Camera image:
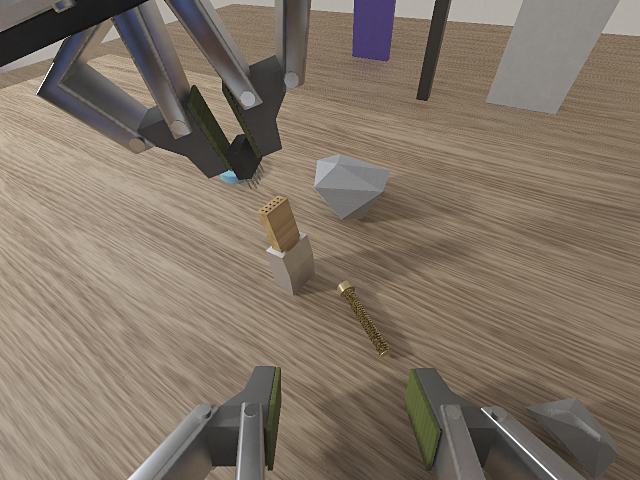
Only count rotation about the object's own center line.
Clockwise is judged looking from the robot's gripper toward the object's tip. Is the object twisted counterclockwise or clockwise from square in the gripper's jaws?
Clockwise
